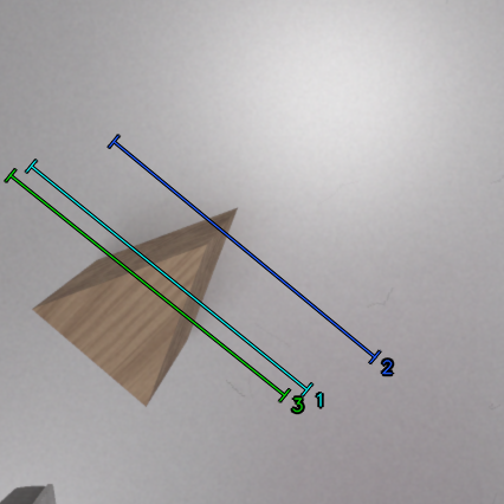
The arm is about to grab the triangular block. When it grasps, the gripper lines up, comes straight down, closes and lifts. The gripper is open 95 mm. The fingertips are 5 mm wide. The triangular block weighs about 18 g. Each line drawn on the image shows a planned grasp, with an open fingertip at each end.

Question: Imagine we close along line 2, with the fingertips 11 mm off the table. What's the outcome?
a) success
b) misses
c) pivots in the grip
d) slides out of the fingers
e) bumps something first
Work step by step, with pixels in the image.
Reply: Open fingertips: (113, 141) and (374, 357)
Way in: clear.
The fingers overlap it by 28 mm from their tips.
Width at the pads: 5 mm
Once gripped, the pads press on it about 25° from head-on.
Weight: about 18 g
Center of mass: (153, 293), 23 mm horizontally from the middle of where it's gripped
The pads can hold that.
Answer: a
